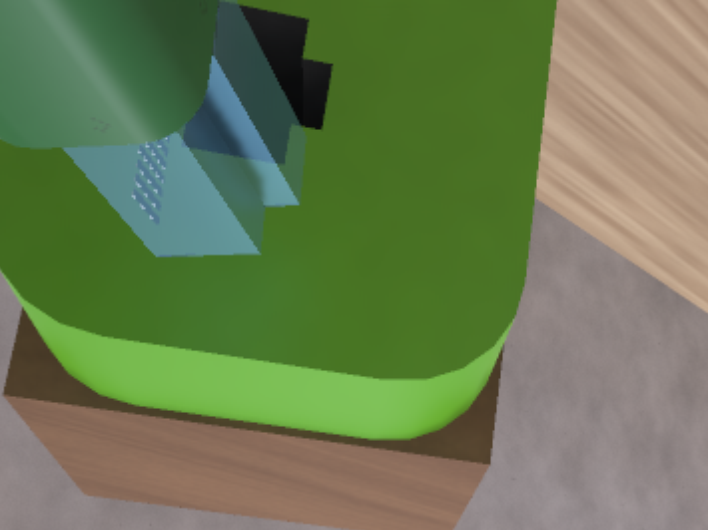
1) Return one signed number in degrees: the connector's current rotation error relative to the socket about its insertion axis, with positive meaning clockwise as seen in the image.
-4.7
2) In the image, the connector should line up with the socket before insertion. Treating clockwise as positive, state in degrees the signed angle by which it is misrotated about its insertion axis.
-4.7°
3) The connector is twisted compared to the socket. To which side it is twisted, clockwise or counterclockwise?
Counterclockwise
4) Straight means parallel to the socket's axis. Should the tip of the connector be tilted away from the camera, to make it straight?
Yes
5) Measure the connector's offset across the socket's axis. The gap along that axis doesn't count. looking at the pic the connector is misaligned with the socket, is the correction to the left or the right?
to the right
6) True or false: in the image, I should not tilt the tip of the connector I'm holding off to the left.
False
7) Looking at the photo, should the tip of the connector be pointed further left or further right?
It should be pointed further left.
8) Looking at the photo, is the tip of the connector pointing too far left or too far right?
It's pointing too far right.
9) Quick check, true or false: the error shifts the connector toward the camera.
True
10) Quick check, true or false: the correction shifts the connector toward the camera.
False
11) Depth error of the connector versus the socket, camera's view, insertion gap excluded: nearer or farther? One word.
nearer
